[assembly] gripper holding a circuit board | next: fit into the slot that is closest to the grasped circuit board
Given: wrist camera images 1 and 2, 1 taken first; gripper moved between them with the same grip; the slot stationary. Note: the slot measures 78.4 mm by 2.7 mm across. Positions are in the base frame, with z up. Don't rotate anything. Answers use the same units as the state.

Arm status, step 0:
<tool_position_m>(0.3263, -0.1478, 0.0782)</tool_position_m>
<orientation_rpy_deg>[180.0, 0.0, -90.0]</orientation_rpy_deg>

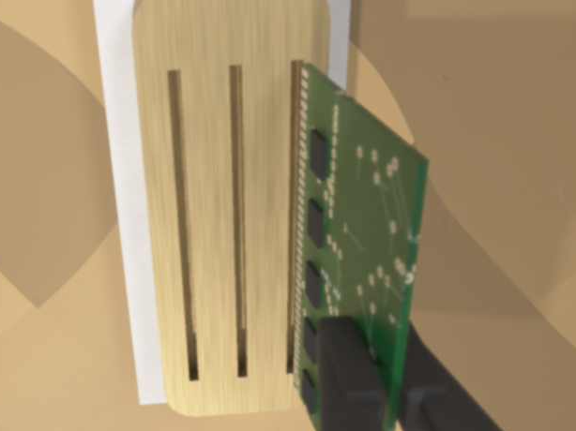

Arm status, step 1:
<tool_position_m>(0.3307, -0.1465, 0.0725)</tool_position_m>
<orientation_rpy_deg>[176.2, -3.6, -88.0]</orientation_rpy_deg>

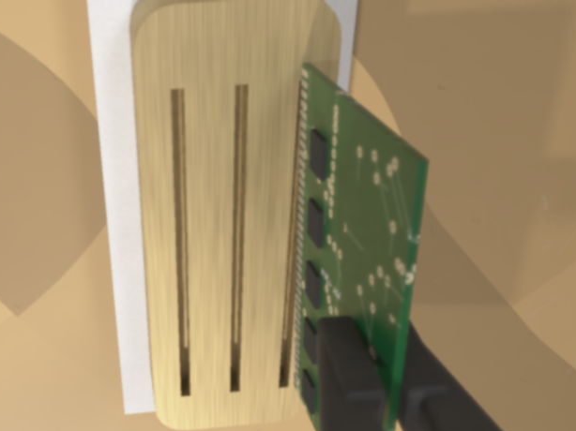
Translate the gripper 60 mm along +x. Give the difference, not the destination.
(0.0600, 0.0000, 0.0000)
